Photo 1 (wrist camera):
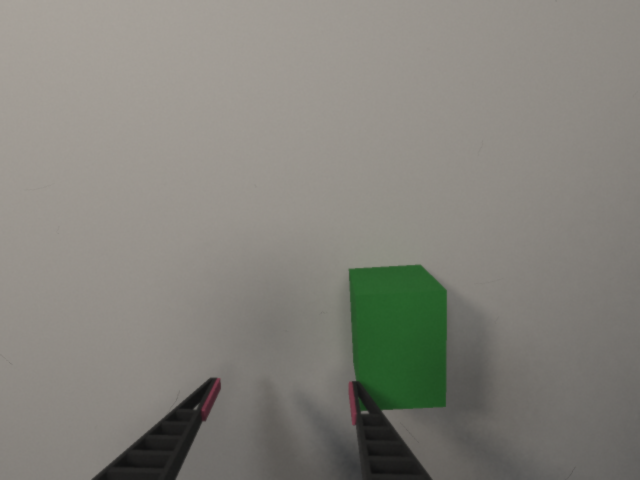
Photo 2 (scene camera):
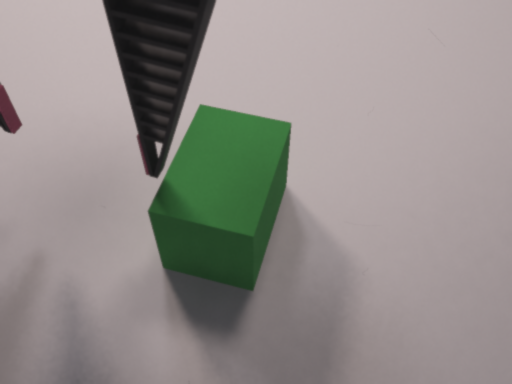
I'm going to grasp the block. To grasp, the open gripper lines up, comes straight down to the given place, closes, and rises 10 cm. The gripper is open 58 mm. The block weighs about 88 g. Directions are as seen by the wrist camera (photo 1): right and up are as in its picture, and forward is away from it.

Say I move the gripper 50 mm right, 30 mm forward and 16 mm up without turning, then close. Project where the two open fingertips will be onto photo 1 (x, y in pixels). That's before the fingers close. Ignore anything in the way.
(328, 330) and (436, 332)

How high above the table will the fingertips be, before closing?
12 mm

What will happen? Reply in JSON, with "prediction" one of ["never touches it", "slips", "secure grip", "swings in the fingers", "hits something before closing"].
{"prediction": "secure grip"}

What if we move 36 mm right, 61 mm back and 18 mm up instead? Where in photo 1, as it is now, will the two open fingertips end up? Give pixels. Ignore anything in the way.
(288, 407) and (496, 412)

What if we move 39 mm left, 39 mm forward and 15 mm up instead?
(171, 329) and (273, 331)

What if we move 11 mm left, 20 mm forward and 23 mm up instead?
(209, 321) and (322, 324)

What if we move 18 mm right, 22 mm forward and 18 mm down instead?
(268, 400) and (380, 403)

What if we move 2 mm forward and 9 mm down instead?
(221, 401) and (348, 404)

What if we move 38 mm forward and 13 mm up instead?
(240, 332) and (342, 335)
